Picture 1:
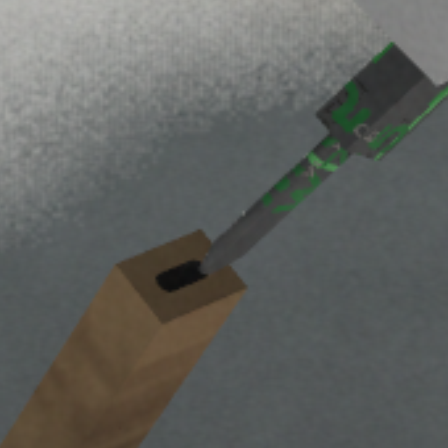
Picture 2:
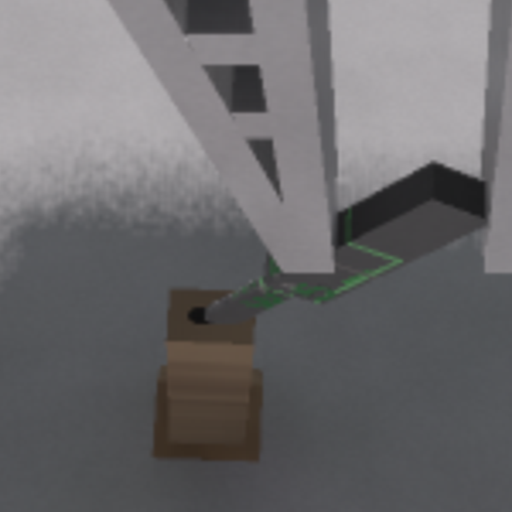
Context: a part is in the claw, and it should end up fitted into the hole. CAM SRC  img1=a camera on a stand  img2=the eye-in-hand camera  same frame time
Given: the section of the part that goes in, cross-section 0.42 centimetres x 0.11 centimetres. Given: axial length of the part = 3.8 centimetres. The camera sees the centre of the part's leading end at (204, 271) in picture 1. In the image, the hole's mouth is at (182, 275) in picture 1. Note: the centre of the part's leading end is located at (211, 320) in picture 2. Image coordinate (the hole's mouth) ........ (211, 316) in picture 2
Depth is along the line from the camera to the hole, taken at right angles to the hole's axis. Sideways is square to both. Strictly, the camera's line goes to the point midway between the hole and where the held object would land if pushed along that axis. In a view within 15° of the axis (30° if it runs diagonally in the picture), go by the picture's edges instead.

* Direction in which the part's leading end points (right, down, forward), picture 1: [-0.68, 0.69, 0.25]
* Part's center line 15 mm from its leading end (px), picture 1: (355, 129)
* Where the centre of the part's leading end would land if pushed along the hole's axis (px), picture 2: (211, 327)
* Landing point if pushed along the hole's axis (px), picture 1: (192, 288)
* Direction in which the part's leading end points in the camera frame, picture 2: [-0.62, 0.29, 0.73]

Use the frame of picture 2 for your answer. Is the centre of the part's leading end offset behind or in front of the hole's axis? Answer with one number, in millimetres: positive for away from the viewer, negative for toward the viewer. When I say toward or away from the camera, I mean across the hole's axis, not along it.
-1.2

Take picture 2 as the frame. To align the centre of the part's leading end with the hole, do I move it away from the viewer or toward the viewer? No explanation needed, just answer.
Away
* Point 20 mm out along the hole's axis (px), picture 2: (214, 236)

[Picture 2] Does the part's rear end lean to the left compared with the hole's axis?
No

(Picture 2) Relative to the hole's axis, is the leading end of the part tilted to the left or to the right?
Left
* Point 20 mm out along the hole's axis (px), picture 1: (298, 100)

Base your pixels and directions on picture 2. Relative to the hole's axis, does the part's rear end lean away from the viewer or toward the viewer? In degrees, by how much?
1° toward

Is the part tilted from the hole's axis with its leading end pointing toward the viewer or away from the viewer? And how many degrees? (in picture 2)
1° away
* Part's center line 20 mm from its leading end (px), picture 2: (331, 259)

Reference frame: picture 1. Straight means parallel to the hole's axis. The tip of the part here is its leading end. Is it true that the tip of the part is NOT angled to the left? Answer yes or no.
no

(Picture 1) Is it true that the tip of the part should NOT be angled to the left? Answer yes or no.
yes
